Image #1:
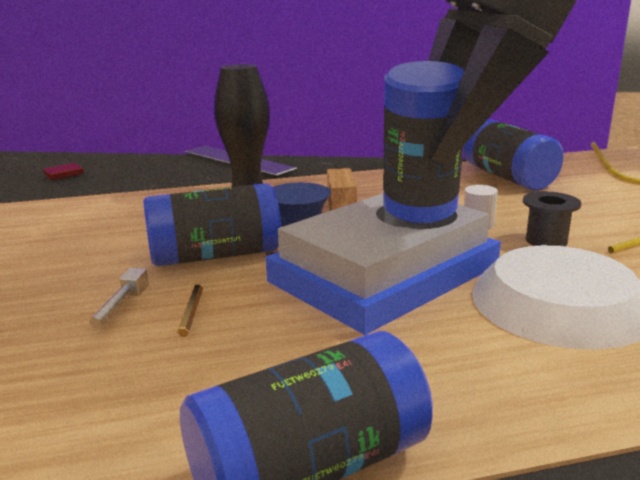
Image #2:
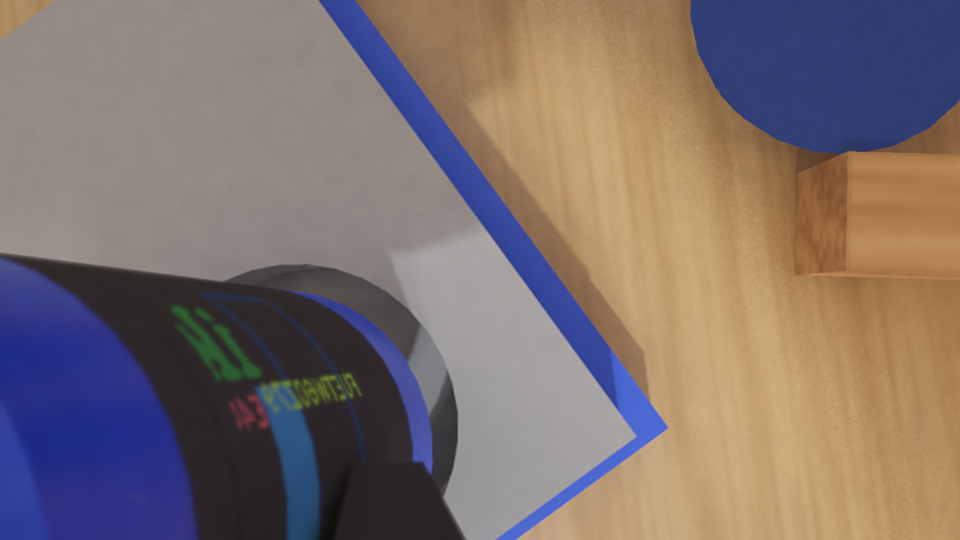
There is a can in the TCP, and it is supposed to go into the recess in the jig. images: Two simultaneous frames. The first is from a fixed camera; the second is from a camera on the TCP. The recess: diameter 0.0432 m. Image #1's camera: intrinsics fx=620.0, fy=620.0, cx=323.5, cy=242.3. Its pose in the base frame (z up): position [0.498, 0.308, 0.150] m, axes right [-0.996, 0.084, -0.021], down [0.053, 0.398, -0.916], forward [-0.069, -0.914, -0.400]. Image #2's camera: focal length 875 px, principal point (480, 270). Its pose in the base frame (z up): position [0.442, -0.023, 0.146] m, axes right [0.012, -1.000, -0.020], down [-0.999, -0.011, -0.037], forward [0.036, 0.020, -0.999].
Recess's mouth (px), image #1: (416, 213)
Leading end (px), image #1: (420, 205)
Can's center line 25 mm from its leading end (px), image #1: (422, 163)
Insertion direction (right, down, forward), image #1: [0.02, 0.92, 0.40]
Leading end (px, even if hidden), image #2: (285, 446)
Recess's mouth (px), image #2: (294, 427)
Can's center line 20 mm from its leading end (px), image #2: (207, 470)
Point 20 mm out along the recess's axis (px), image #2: (252, 453)
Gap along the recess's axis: 4.5 mm
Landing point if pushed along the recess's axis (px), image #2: (294, 441)
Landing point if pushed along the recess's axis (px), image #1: (419, 213)

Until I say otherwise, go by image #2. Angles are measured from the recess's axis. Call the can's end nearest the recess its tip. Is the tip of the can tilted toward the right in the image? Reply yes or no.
yes

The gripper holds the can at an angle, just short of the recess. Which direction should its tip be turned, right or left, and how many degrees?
Left, 10 degrees

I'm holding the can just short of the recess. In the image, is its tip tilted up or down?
Down

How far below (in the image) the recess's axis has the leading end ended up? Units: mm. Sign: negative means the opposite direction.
1.8

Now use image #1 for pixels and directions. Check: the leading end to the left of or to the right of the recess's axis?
Right

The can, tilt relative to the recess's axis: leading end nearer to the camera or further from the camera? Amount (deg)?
Further, 10°

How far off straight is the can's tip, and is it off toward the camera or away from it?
10°, away from the camera
